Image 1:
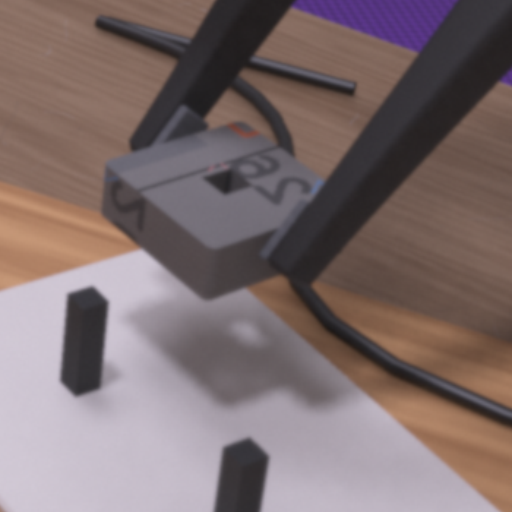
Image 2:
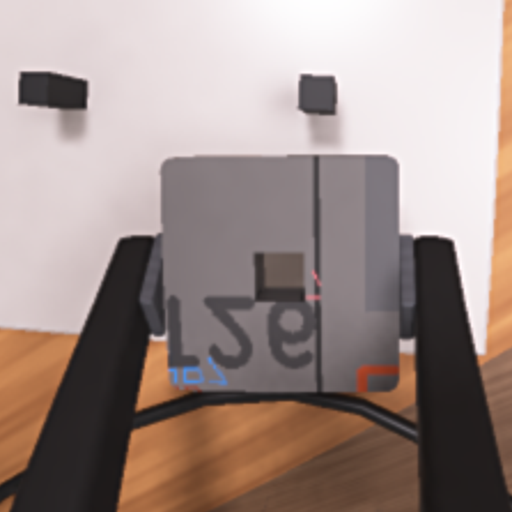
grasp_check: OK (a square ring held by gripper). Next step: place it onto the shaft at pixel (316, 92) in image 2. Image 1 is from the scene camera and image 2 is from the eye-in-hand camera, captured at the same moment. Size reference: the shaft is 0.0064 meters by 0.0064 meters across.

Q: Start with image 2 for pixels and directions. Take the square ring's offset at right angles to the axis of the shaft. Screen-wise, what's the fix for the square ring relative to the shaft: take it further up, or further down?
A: Take it further up on the screen.
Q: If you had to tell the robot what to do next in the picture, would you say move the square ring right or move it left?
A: I'd say move it right.
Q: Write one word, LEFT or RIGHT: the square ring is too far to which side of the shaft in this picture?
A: LEFT
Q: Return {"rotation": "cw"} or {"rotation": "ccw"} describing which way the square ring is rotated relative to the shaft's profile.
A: {"rotation": "ccw"}
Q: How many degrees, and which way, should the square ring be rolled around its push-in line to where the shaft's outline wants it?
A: 3° clockwise.
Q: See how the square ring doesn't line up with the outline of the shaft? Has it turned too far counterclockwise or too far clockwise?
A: counterclockwise
